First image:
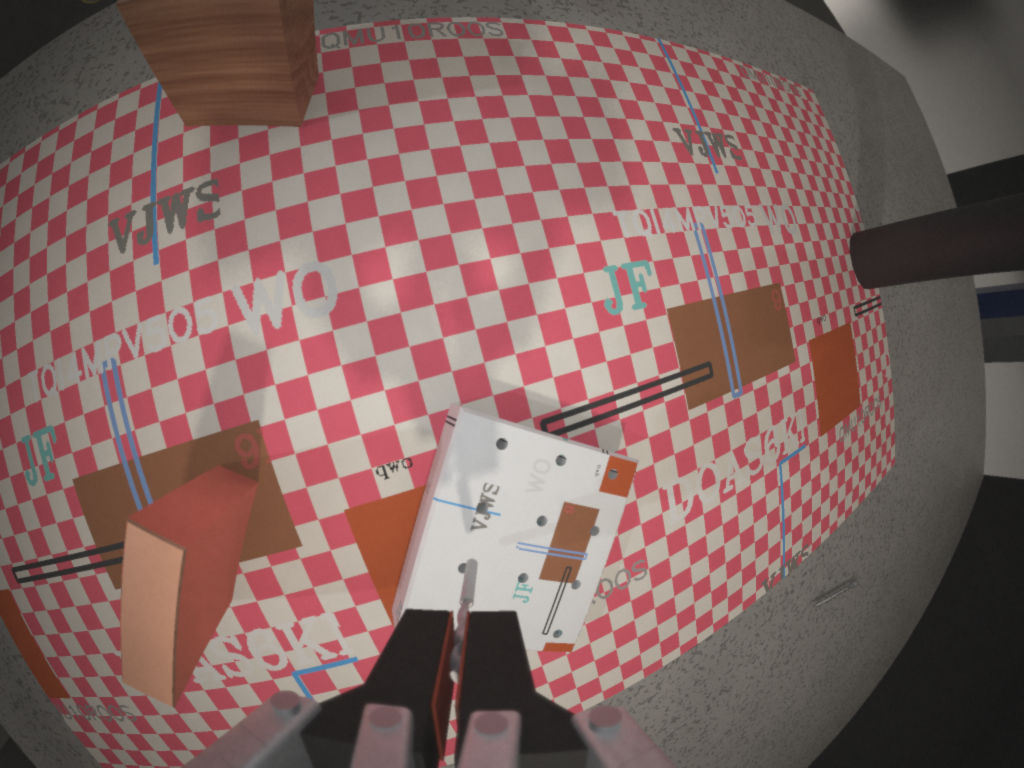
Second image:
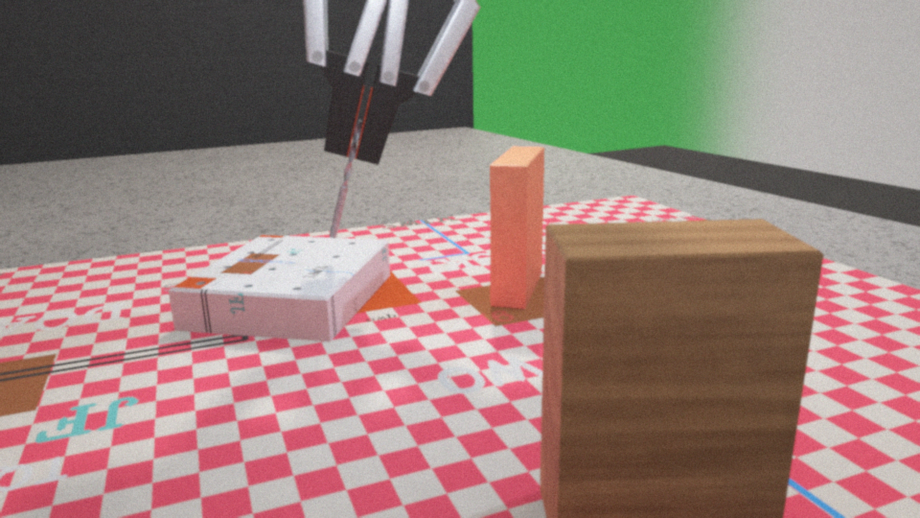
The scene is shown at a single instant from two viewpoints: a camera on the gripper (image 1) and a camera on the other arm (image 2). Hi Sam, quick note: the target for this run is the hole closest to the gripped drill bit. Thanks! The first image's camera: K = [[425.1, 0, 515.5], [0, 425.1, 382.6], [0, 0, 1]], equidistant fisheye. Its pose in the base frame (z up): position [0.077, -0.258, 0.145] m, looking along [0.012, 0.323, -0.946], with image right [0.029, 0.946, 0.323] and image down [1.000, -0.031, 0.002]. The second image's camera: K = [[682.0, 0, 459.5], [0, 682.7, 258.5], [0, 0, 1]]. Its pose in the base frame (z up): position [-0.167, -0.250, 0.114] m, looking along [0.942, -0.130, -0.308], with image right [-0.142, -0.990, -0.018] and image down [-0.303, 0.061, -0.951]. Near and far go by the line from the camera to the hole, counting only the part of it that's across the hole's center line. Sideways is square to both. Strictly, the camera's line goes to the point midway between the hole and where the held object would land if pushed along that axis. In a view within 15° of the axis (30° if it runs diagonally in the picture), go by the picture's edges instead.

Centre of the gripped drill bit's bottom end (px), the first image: [472, 563]
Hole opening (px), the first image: [463, 568]
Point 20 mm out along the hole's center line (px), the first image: [479, 596]
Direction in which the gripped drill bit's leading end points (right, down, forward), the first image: [-0.04, -0.01, 1.00]
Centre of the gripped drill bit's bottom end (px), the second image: [332, 237]
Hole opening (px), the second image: [336, 256]
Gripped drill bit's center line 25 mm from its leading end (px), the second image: [345, 183]
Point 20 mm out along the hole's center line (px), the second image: [332, 214]
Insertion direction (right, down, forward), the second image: [0.02, 0.95, 0.31]
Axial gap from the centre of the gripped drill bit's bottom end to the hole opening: 11.0 mm
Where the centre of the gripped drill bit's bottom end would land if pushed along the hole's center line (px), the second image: [334, 261]
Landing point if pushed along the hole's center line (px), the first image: [464, 549]

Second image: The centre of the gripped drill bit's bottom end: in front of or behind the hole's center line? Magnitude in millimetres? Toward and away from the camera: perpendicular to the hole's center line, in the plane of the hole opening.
6.6 mm in front

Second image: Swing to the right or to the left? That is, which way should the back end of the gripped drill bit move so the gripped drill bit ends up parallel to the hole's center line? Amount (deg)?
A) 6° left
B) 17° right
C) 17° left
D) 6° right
C

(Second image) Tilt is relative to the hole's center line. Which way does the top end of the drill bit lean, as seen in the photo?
Right
